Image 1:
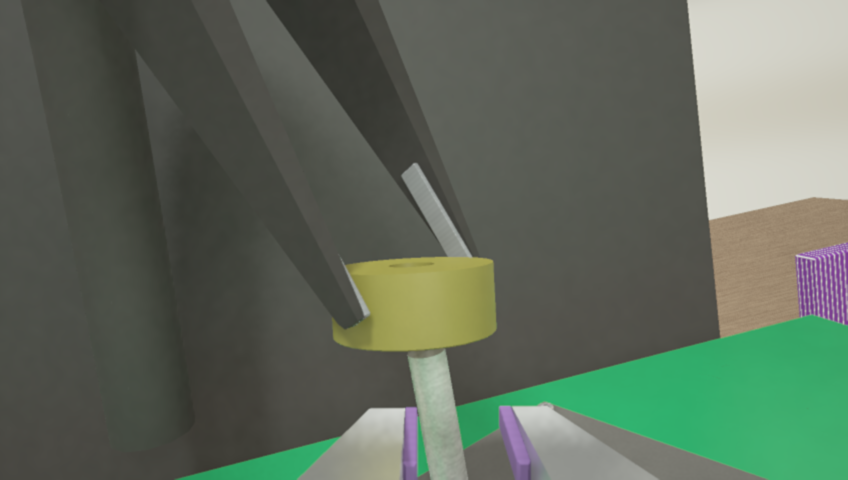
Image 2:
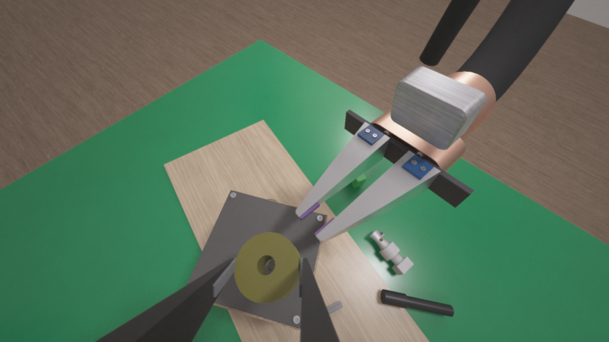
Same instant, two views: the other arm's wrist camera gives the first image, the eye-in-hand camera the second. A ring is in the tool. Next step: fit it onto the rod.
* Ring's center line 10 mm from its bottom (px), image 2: (268, 266)
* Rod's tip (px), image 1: (425, 345)

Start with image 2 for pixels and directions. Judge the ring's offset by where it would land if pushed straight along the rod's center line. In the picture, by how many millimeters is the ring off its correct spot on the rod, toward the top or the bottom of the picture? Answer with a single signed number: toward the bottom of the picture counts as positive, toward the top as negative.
+2.4 mm

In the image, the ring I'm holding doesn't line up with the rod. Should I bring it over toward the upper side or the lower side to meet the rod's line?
upper
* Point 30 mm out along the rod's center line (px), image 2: (269, 258)
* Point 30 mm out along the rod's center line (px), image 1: (403, 225)
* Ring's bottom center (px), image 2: (272, 267)
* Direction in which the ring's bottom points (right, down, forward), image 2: [0.12, 0.48, 0.87]
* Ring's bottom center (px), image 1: (415, 331)
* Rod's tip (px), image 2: (273, 264)

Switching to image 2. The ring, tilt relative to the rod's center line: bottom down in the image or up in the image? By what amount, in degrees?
1° down

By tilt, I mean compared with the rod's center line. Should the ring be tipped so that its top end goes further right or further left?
right
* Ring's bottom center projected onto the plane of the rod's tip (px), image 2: (273, 268)
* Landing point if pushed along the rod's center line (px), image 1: (417, 344)
